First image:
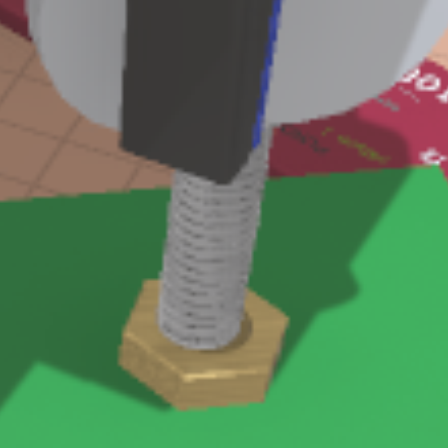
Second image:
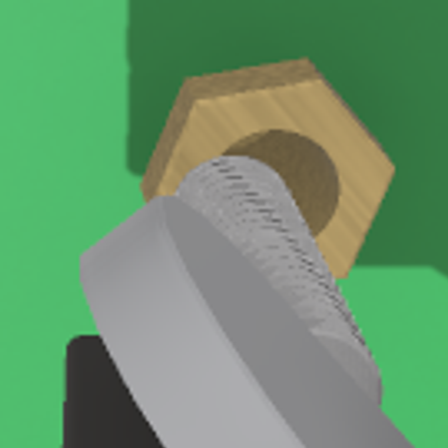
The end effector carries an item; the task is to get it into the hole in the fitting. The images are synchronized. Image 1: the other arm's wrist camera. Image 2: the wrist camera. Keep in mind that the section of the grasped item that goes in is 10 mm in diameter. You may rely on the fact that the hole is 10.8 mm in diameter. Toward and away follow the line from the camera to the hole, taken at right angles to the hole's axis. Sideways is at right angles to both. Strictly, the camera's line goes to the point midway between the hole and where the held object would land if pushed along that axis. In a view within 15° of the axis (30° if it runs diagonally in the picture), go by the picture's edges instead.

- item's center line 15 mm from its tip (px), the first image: (213, 220)
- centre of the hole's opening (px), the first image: (206, 322)
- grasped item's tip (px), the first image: (198, 323)
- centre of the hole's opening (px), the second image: (272, 192)
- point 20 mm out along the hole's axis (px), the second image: (329, 308)
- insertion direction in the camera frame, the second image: [-0.01, -0.24, 0.97]
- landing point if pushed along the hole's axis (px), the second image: (223, 195)
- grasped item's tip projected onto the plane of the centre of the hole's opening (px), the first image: (194, 342)
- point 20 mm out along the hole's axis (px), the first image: (231, 185)
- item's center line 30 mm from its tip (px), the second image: (308, 395)
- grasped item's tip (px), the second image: (230, 210)
